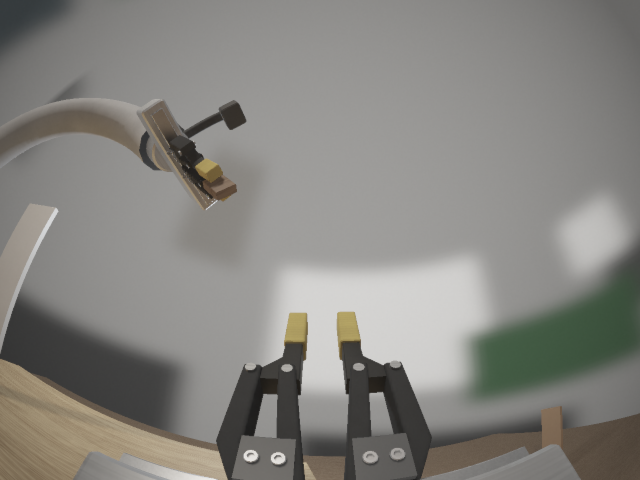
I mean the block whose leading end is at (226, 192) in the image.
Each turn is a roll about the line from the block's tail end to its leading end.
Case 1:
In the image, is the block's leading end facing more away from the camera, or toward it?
Toward

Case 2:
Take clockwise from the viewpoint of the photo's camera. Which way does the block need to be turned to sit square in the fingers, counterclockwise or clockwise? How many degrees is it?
16.7° counterclockwise
